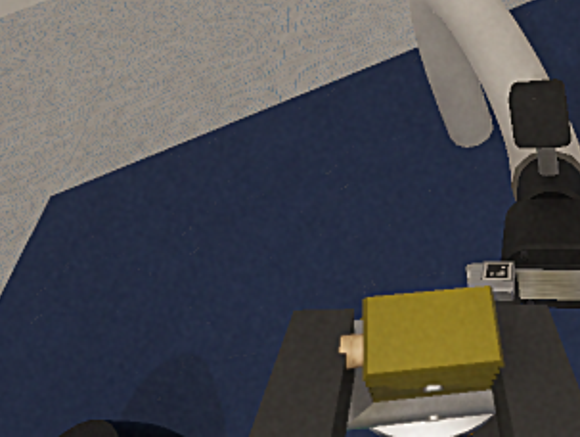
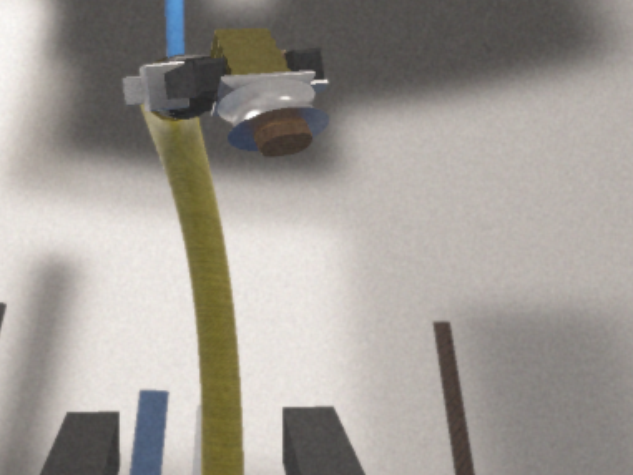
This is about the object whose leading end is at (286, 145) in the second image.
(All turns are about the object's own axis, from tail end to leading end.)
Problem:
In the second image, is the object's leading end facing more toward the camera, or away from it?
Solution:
toward
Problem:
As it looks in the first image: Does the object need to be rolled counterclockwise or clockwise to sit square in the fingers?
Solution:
clockwise
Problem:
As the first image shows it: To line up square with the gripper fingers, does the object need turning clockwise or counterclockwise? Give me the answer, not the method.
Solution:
clockwise
